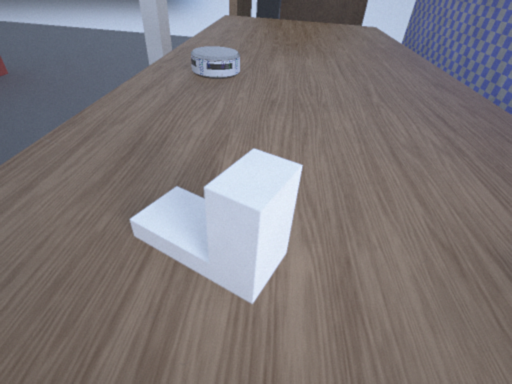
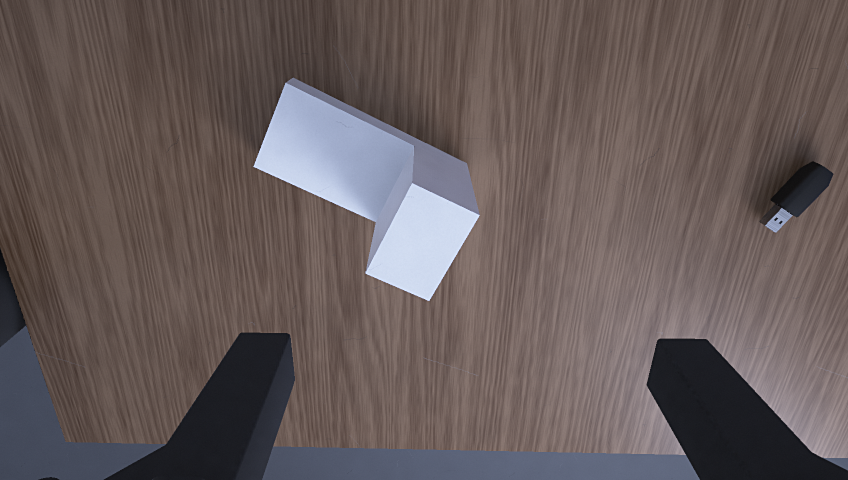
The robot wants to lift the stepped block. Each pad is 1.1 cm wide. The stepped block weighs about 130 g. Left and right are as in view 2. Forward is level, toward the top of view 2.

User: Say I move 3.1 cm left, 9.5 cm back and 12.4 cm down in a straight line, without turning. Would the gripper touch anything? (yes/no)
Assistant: no
